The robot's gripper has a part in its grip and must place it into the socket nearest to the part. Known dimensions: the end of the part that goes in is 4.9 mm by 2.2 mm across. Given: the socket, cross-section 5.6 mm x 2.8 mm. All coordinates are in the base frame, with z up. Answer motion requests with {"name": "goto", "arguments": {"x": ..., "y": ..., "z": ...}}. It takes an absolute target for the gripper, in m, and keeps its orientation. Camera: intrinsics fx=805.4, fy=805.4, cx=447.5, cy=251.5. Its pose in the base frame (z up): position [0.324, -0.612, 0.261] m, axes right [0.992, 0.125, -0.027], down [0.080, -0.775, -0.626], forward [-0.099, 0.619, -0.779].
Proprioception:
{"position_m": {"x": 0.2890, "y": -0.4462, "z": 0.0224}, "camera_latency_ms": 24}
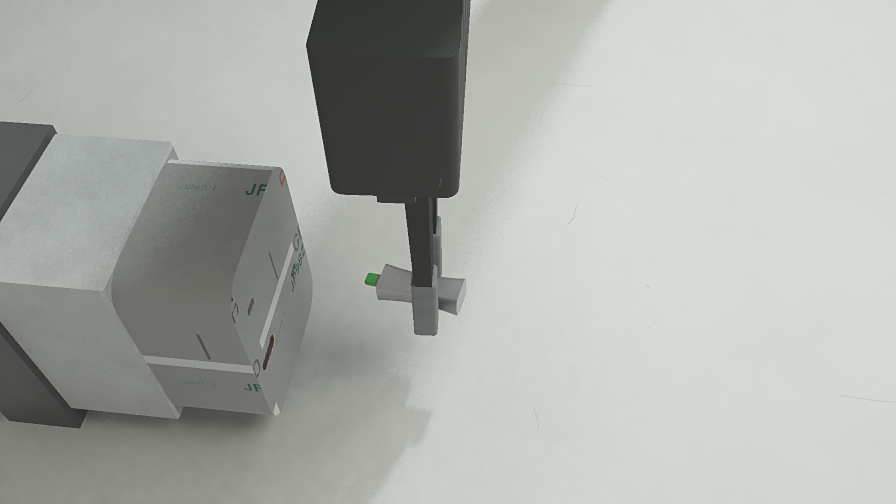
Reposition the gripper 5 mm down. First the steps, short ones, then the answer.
Now at {"x": 0.2890, "y": -0.4462, "z": 0.0224}
Move by {"x": 0.0000, "y": 0.0000, "z": -0.0050}
x: 0.2890 + 0.0000 = 0.2890
y: -0.4462 + 0.0000 = -0.4462
z: 0.0224 - 0.0050 = 0.0174
Final answer: {"name": "goto", "arguments": {"x": 0.2890, "y": -0.4462, "z": 0.0174}}
